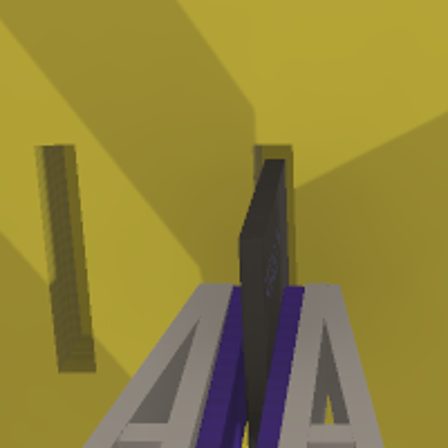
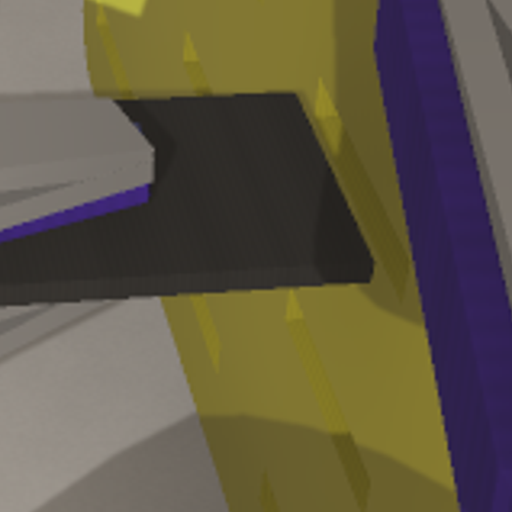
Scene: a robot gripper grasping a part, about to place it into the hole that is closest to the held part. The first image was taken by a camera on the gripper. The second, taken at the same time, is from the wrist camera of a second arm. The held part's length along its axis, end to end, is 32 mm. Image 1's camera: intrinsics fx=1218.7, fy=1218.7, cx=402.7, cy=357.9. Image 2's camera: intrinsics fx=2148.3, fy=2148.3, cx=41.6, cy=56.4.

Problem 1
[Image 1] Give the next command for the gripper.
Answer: It's lined up and straight, so guide it straight in.
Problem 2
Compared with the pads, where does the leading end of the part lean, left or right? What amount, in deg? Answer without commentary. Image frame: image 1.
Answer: Left, 3°
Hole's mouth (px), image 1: (276, 261)
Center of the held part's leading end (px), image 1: (279, 266)
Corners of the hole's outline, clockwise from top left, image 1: (252, 144), (292, 143), (299, 370), (261, 371)
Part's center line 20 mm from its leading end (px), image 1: (266, 328)
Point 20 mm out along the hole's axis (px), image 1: (263, 321)
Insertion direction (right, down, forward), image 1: [-0.04, -0.36, 0.93]
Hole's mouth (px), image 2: (358, 184)
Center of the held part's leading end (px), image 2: (332, 181)
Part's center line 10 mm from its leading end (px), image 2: (214, 188)
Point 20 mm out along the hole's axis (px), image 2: (122, 198)
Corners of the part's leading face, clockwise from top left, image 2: (296, 91), (376, 261), (372, 282), (293, 110)
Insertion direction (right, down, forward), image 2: [0.99, -0.05, 0.16]
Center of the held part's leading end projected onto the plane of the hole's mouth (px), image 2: (359, 180)
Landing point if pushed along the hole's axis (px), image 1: (280, 260)
